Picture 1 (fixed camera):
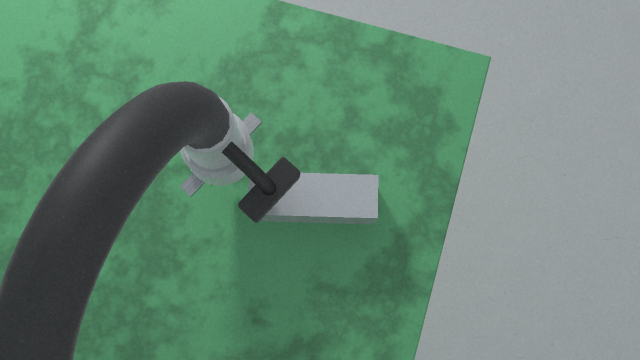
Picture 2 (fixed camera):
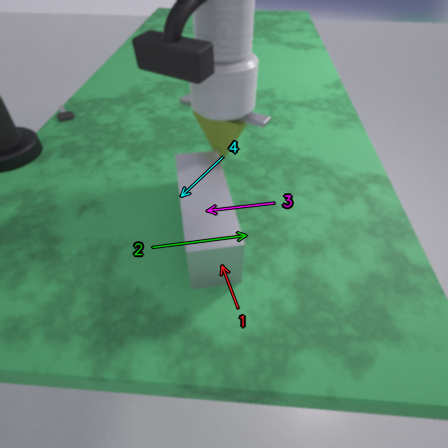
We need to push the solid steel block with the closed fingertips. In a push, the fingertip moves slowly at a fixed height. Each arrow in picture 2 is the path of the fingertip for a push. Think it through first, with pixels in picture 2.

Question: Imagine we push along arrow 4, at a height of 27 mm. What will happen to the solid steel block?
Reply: Center of mass: [205, 213]
Path: [222, 157] to [181, 196]
Looking along the push, its line passes 37 mm right of the center of mass.
Pushing on the right turns it counterclockwise.
Answer: It slides, and turns counterclockwise by about 20° (seen from above).
